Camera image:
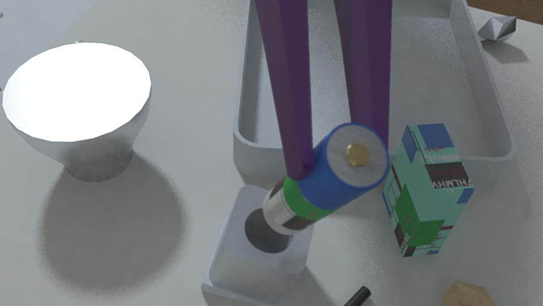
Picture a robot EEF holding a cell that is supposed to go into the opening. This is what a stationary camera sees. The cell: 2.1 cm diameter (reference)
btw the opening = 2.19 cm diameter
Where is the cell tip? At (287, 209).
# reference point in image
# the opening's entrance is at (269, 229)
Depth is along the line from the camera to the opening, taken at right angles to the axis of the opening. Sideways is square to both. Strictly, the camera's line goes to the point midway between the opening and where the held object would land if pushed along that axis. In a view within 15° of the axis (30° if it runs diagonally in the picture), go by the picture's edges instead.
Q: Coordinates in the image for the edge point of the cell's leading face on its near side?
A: (274, 230)

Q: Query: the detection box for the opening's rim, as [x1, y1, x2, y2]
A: [244, 207, 293, 253]

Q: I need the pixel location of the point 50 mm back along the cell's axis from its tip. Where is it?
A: (332, 175)

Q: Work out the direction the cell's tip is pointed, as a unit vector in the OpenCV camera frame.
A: [-0.26, 0.32, 0.91]

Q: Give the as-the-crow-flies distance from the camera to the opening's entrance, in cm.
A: 22.9 cm

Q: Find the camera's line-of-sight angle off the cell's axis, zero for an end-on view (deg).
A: 21.6 deg

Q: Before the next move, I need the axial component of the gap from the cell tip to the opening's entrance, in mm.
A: 14.2 mm

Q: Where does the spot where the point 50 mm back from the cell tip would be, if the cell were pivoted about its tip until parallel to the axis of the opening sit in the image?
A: (330, 135)

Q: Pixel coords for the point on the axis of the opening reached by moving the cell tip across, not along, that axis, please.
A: (278, 213)

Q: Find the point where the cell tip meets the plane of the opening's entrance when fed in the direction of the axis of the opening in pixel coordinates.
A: (277, 226)

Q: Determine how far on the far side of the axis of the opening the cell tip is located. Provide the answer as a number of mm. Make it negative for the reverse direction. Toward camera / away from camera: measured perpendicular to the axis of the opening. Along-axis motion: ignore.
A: 3.8

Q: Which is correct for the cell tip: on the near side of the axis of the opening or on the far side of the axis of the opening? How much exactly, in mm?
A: far side, 3.8 mm

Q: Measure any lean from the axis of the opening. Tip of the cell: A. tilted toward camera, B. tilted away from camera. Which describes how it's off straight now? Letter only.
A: B

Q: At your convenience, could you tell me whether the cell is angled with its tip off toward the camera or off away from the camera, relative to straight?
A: Away

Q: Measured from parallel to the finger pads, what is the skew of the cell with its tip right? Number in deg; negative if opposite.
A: 1.4

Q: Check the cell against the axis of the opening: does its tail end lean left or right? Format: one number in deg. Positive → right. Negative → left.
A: 7.8
